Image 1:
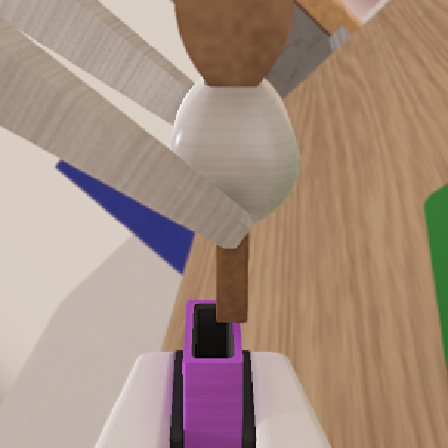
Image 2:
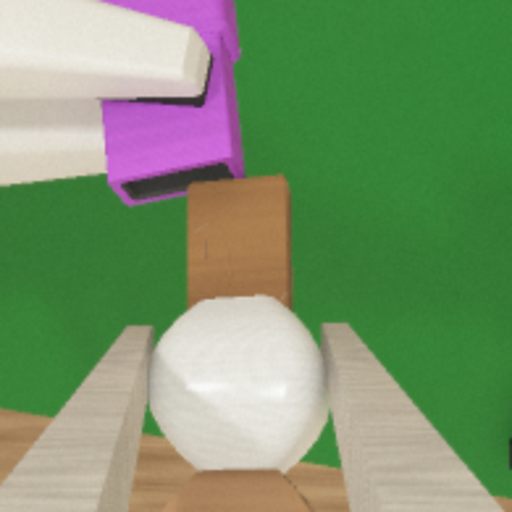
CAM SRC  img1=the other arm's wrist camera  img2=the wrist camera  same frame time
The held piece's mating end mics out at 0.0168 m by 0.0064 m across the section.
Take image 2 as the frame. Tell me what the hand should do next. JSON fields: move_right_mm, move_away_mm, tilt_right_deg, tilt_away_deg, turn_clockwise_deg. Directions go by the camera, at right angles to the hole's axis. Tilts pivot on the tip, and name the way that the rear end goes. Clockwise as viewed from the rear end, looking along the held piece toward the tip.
{"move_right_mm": -10.2, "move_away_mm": -2.2, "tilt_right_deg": 5, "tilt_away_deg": -1, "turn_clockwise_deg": -2}
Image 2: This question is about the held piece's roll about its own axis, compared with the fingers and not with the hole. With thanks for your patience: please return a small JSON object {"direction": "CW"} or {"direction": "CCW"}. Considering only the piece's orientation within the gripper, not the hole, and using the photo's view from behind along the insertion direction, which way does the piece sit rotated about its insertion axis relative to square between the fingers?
{"direction": "CCW"}
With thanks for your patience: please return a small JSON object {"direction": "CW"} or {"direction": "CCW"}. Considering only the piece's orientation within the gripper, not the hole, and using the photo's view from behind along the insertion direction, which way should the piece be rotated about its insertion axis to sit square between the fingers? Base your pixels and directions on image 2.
{"direction": "CW"}
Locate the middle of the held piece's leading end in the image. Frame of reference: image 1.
[231, 298]
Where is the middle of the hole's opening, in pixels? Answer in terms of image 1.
[212, 328]
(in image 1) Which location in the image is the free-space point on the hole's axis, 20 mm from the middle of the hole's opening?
[212, 234]
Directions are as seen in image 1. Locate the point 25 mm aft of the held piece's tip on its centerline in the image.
[232, 192]
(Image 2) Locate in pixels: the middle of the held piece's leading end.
[239, 186]
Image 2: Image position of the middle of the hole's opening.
[177, 182]
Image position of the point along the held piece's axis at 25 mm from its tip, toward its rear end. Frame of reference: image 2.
[240, 328]
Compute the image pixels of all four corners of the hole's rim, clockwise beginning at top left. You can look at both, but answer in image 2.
[123, 184], [222, 164], [231, 180], [135, 199]
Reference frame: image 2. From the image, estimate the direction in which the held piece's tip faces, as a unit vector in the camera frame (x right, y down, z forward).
[0.00, -0.99, 0.17]
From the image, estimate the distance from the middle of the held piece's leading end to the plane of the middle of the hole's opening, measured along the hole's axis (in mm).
0.9
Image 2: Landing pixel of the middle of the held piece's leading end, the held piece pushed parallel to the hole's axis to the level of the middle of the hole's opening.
[238, 181]
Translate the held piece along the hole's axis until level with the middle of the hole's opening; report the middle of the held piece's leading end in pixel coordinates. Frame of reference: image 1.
[231, 302]
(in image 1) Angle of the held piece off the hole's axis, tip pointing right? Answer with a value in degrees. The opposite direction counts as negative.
0
